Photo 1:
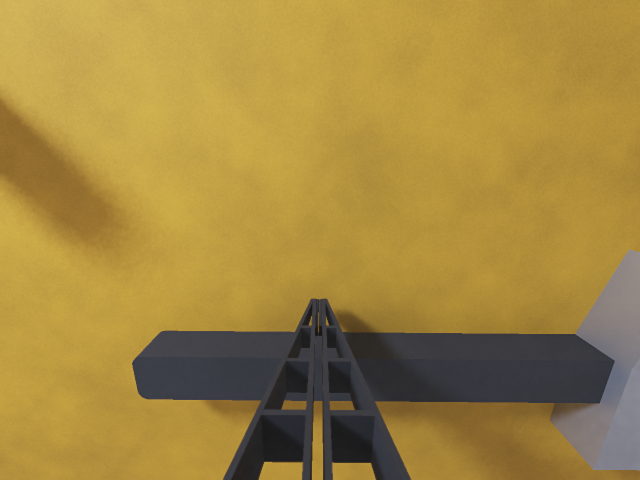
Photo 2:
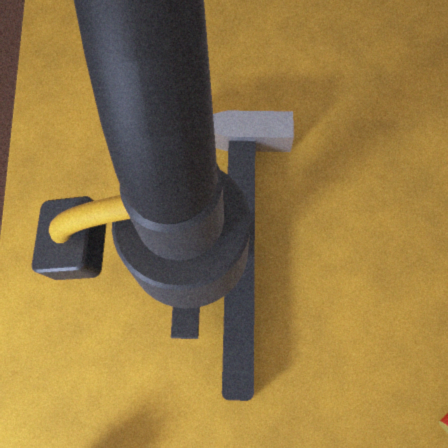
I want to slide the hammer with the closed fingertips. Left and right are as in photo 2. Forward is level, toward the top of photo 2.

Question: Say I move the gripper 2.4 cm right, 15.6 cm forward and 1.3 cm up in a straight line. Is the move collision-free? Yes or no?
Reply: No
